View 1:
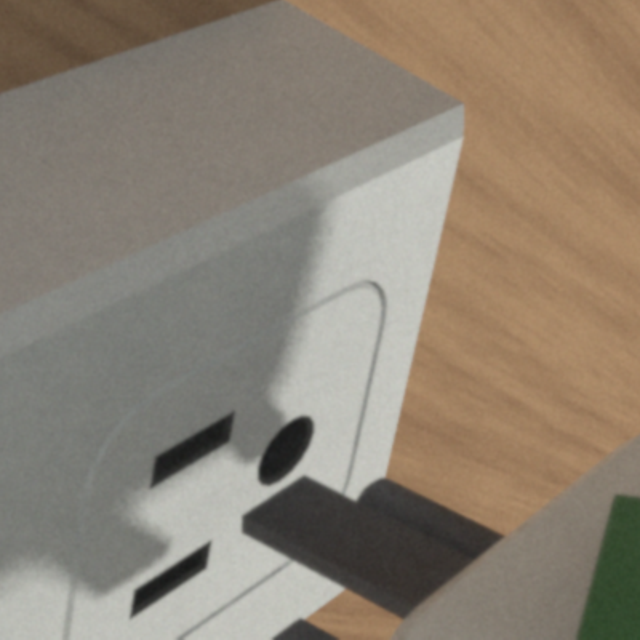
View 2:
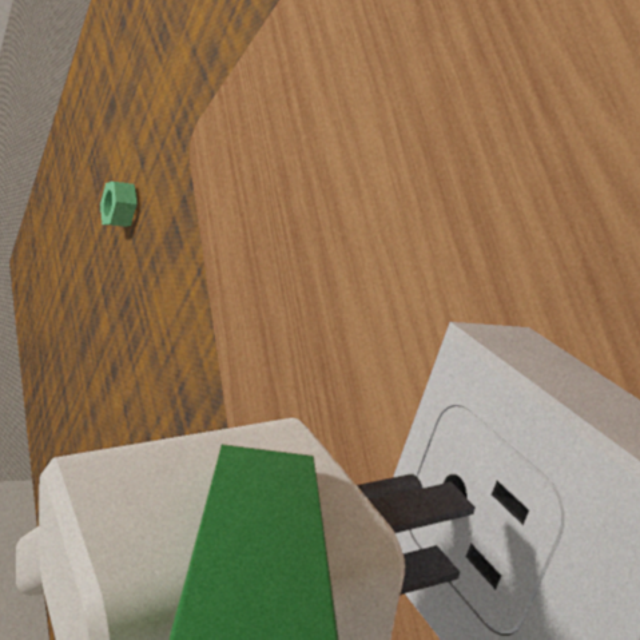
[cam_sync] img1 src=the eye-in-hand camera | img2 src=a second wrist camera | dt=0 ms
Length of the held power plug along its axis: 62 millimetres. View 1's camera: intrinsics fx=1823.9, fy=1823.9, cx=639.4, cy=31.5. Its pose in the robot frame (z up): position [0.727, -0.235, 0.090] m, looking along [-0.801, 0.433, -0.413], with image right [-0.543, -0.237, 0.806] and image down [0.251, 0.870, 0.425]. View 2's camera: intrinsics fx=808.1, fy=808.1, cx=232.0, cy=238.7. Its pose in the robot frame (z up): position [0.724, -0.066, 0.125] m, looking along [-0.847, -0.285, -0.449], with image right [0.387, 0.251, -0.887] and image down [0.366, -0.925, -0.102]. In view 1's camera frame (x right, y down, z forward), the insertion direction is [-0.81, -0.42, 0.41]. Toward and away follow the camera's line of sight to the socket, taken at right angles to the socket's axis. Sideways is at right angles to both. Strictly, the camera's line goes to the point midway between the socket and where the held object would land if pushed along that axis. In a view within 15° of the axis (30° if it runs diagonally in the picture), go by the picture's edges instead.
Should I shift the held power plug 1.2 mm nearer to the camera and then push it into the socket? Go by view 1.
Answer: Not yet. Tilt the held power plug's rear end 7° toward the bottom of the picture and 8° further from the camera, pivoting on its tip. Then make that move, and slide it straight in.
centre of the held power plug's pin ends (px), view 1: [316, 540]
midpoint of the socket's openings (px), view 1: [232, 484]
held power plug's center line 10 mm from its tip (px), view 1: [420, 595]
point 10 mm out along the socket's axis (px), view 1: [328, 555]
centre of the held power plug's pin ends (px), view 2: [437, 509]
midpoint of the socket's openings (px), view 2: [476, 514]
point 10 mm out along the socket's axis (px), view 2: [430, 517]
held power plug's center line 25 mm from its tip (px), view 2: [303, 540]
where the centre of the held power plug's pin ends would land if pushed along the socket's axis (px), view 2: [473, 506]
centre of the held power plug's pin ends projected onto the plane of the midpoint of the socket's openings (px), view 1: [240, 484]
